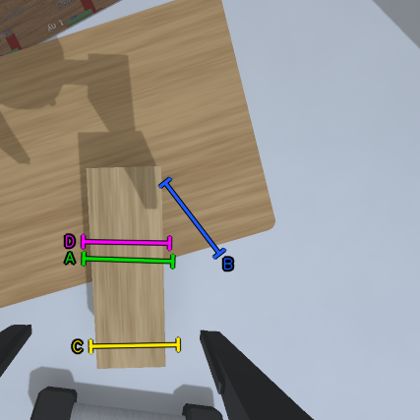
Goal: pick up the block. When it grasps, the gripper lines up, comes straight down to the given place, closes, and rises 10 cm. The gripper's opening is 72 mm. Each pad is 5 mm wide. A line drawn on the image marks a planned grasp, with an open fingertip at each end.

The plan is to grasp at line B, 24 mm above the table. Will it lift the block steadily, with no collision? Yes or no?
No
